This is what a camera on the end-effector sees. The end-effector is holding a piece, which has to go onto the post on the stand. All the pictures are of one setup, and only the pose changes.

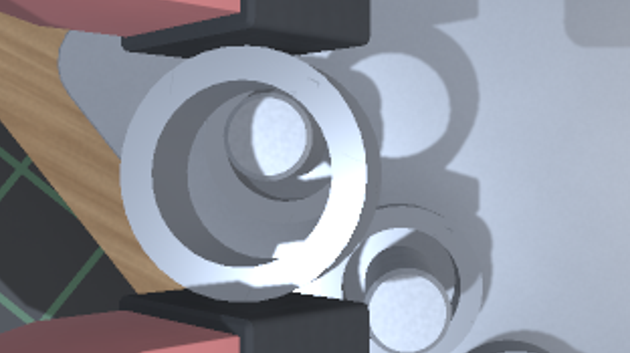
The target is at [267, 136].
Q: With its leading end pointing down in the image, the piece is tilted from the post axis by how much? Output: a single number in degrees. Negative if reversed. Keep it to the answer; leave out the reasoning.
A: 1

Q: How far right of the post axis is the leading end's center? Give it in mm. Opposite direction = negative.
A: 2

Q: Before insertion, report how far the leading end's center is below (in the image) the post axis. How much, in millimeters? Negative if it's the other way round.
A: 5

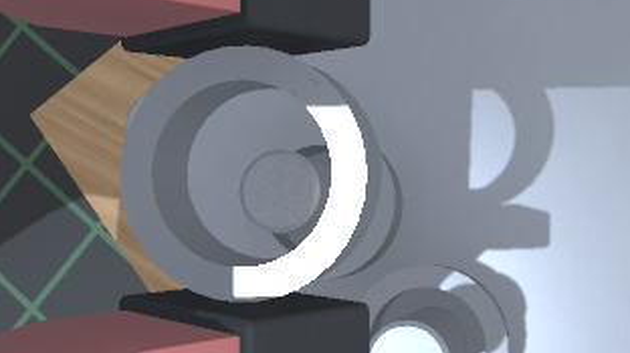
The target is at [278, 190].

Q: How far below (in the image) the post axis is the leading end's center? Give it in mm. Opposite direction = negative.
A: -2

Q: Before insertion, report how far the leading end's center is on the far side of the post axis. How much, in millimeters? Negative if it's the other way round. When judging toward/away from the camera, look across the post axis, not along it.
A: -5

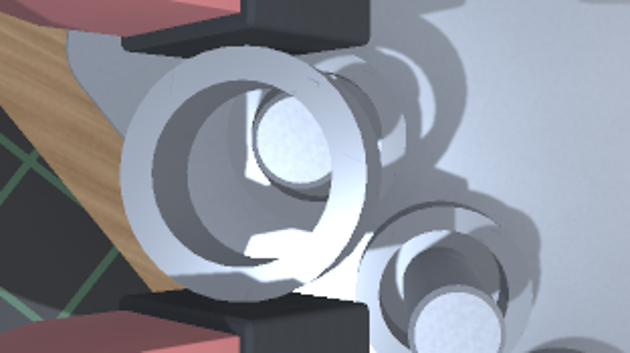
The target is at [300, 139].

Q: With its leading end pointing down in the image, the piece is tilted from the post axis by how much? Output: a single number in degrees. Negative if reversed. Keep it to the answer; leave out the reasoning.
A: 3

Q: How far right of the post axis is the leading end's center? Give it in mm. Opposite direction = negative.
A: -3

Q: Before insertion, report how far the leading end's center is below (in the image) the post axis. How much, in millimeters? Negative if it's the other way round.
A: 4

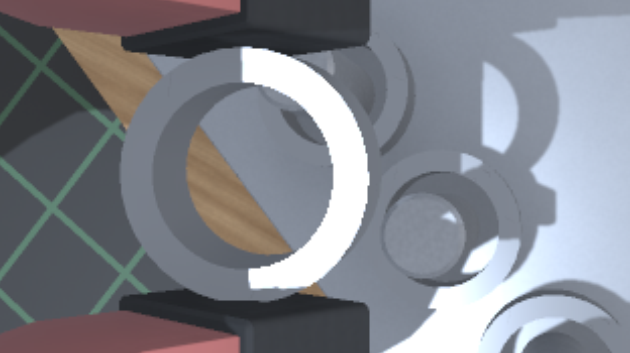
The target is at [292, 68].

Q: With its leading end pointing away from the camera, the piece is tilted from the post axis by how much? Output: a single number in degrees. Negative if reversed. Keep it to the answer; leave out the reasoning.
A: 3

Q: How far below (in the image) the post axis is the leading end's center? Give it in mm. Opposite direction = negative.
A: 13

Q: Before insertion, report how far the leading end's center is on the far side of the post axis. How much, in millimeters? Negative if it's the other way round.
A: -9

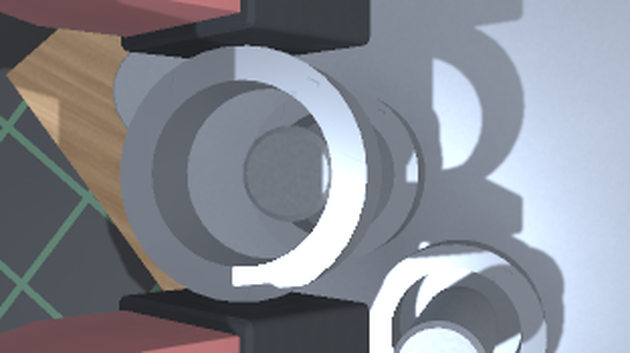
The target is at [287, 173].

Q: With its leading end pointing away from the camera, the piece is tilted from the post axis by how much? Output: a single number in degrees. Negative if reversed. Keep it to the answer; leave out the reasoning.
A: 0

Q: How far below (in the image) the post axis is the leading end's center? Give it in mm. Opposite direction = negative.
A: 0

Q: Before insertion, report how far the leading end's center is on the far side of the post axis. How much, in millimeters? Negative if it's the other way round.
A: 0
